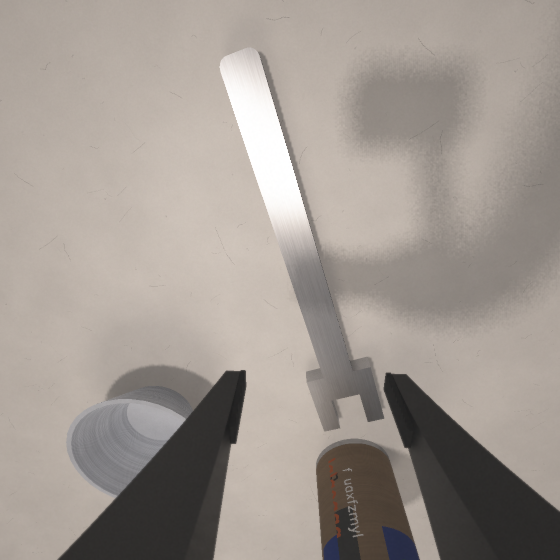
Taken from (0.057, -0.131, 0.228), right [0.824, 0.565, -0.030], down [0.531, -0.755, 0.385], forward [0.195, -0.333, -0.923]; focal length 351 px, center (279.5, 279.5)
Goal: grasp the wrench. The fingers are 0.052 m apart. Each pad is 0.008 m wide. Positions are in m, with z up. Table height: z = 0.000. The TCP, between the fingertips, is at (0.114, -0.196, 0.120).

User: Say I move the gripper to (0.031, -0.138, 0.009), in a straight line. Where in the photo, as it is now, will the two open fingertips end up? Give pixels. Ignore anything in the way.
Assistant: (201, 116) and (292, 116)

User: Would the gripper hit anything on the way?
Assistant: No
